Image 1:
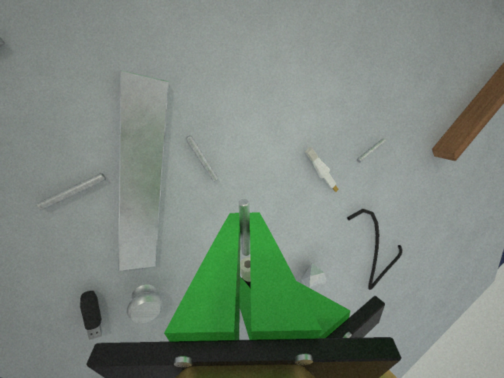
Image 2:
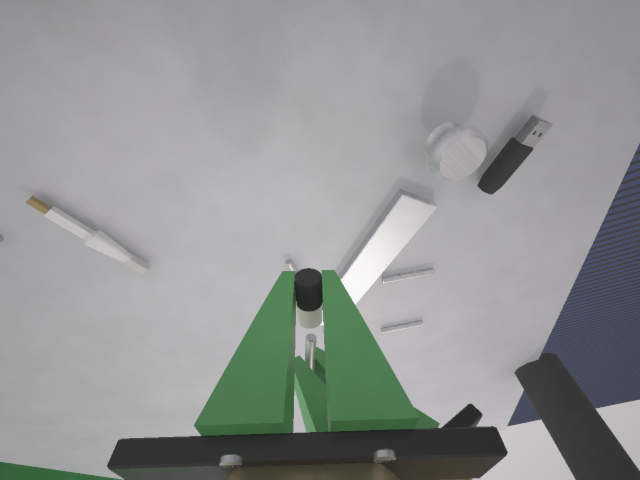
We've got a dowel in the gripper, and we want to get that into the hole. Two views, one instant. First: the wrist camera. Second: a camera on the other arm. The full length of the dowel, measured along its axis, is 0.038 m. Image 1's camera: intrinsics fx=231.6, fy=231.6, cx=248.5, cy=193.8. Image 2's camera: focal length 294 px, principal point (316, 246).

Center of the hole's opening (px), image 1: (248, 264)
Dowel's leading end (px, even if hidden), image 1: (246, 252)
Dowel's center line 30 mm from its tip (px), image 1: (244, 214)
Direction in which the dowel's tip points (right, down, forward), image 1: [0.02, 0.77, 0.63]
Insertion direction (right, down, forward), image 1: [0.10, 0.77, 0.63]
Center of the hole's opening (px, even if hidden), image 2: (310, 319)
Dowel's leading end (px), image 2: (311, 336)
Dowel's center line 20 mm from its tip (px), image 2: (309, 365)
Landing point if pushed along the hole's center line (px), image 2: (310, 319)
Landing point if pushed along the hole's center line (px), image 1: (248, 264)

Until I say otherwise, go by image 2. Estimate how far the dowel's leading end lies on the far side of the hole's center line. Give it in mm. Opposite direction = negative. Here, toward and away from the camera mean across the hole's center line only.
0

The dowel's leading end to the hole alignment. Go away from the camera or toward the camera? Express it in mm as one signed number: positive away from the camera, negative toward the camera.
0

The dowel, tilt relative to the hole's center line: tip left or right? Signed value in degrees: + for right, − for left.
4

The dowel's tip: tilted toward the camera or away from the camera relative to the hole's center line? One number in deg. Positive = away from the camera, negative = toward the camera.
2
